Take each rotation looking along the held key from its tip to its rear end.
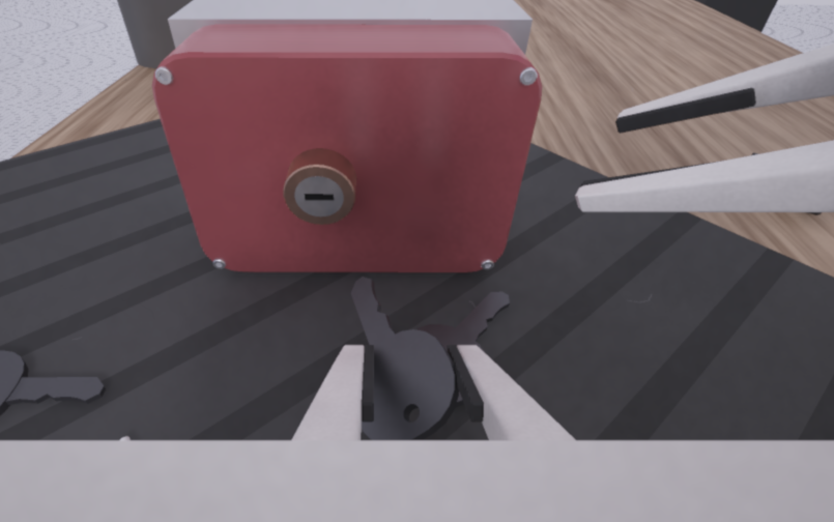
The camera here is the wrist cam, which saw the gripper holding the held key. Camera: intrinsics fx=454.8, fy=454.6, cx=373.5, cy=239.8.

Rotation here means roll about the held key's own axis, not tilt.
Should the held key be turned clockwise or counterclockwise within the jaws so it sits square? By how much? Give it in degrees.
32 degrees counterclockwise
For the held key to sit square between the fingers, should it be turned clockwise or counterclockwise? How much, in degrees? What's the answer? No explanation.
32 degrees counterclockwise
